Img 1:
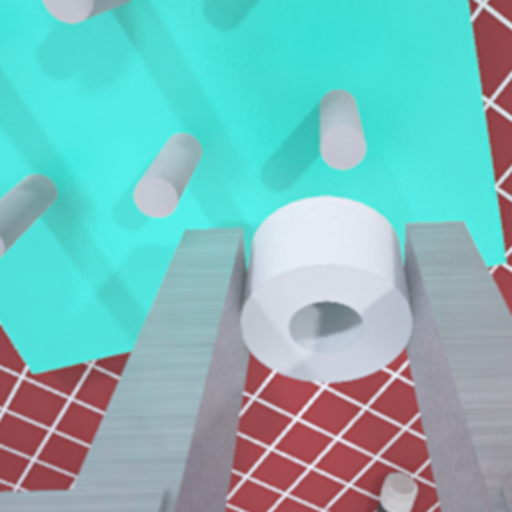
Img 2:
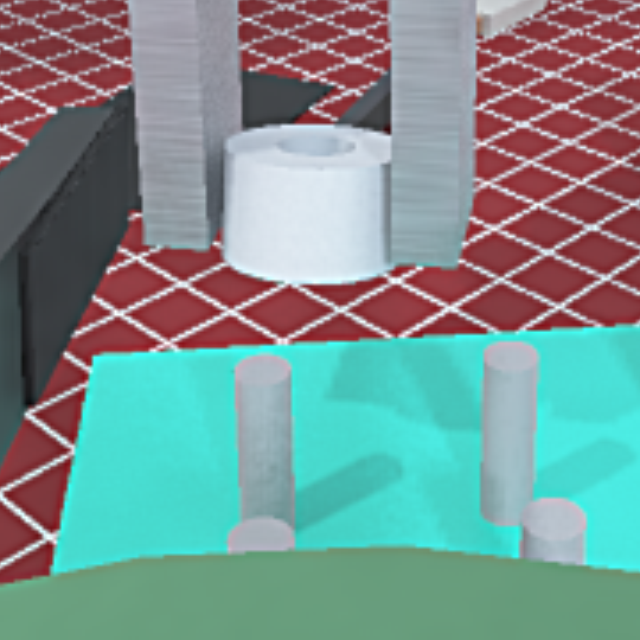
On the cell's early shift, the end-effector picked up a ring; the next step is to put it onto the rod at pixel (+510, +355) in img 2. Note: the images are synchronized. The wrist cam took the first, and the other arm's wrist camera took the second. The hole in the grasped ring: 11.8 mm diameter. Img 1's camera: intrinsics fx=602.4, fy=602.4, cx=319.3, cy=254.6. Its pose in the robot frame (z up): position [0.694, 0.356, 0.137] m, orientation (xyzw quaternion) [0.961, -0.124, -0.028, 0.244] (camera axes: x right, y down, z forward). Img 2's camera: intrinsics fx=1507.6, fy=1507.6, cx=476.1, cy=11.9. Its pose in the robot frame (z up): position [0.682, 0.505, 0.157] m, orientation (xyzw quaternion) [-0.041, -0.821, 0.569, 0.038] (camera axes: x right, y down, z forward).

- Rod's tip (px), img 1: [155, 197]
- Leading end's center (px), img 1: [325, 258]
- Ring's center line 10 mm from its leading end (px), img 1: [326, 297]
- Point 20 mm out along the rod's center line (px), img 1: [125, 248]
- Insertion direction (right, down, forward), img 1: [-0.01, -0.48, 0.88]
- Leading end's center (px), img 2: [312, 255]
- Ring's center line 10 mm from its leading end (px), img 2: [314, 190]
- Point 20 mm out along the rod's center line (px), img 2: [514, 232]
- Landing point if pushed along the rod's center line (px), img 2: [313, 307]
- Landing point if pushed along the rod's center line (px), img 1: [324, 235]
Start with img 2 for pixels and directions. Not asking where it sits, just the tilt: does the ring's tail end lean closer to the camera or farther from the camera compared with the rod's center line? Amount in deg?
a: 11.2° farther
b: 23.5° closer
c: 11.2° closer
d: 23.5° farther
a
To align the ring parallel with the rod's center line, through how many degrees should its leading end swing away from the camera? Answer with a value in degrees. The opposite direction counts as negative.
11.2
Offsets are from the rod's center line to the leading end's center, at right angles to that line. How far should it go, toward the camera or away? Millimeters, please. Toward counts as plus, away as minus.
+13.3 mm
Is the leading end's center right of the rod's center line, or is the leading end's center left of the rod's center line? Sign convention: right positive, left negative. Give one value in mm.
-29.1
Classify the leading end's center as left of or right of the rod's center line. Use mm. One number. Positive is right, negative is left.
-29.1
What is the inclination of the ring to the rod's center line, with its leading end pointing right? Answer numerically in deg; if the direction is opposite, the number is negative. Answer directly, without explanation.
-2.5
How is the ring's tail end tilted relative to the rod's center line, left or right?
Right
